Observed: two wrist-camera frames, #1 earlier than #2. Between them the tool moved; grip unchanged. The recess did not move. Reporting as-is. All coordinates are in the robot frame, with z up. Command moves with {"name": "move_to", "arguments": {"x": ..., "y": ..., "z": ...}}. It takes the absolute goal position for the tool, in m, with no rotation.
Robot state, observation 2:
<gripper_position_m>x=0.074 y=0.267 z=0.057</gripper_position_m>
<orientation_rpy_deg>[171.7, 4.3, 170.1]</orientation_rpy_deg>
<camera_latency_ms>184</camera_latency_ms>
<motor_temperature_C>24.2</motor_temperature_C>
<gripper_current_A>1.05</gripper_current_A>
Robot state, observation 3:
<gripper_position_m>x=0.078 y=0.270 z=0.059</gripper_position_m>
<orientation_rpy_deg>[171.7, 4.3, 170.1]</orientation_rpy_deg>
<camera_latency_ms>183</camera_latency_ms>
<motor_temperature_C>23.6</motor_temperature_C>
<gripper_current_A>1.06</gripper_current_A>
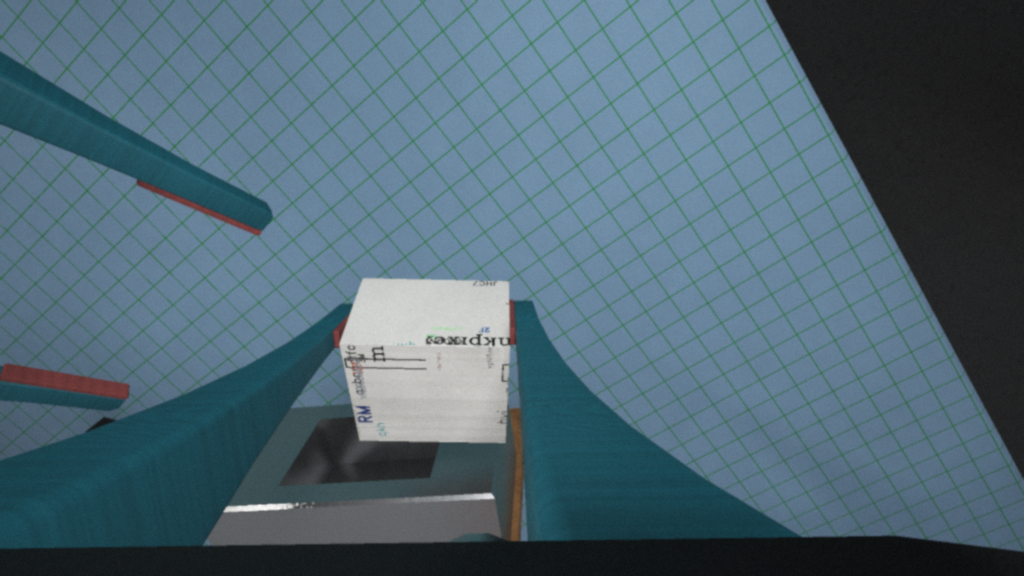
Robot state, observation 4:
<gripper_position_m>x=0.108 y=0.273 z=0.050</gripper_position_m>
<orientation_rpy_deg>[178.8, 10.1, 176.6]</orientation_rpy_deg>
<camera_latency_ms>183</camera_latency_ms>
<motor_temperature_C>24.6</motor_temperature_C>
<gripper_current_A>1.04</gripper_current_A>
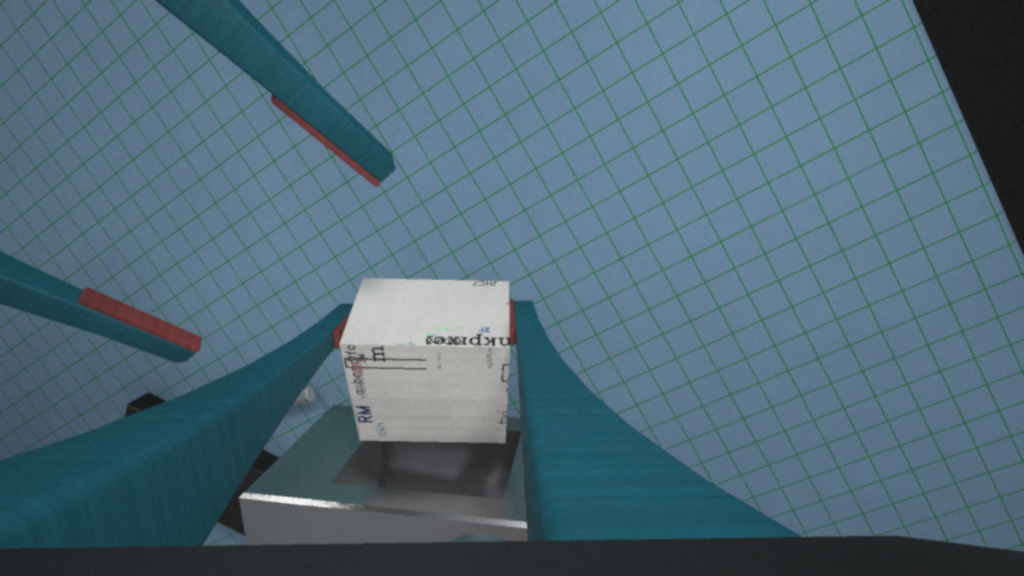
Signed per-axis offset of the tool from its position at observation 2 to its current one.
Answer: x=0.034 y=0.006 z=-0.007
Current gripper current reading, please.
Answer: 1.04 A
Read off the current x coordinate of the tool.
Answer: 0.108
